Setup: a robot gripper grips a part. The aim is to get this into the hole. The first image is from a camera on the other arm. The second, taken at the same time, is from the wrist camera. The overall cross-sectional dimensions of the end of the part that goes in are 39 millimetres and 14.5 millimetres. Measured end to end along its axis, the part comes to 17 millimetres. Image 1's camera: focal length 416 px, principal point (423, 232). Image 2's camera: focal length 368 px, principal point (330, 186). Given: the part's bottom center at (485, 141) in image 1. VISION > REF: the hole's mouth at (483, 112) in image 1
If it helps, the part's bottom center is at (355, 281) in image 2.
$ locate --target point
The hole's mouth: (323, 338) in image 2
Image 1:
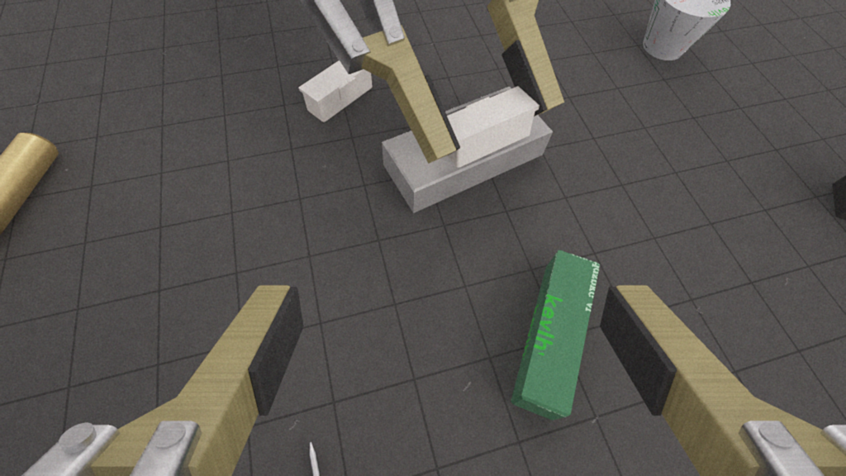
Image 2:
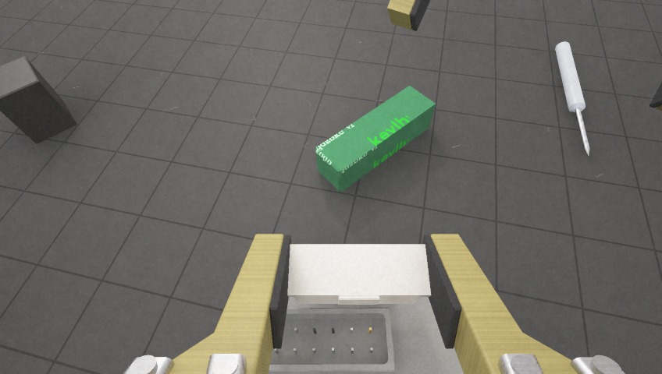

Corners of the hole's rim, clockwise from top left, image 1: (440, 116), (508, 89), (526, 109), (456, 137)
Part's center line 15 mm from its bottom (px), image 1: (488, 115)
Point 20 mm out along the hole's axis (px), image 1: (491, 79)
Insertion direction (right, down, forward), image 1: [-0.04, 0.48, 0.88]
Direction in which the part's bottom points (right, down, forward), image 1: [0.05, 0.55, 0.83]
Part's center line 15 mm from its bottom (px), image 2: (358, 270)
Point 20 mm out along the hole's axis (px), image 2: (319, 323)
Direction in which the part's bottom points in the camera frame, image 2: [0.00, 0.44, 0.90]
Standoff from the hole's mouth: 3 mm
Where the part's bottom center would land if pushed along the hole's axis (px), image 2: (354, 283)
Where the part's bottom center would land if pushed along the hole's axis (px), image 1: (484, 145)
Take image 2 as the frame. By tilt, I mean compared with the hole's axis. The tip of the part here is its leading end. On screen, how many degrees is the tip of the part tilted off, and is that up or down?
7°, up
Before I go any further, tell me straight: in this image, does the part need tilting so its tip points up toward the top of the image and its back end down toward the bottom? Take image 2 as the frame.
No
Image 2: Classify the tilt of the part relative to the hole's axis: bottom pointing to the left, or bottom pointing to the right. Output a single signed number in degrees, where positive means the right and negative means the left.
-2
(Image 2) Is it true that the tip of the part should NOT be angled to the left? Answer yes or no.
yes
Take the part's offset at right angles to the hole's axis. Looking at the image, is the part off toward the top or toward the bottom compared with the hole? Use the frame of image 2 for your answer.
It's off toward the top of the image.
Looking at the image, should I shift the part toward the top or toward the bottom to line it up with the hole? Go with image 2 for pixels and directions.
Shift it toward the bottom of the image.
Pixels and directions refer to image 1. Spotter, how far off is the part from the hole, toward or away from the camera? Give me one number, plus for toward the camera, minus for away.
+20 mm
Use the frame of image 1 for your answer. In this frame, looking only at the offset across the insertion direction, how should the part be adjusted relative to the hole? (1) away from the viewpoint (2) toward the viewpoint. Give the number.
1
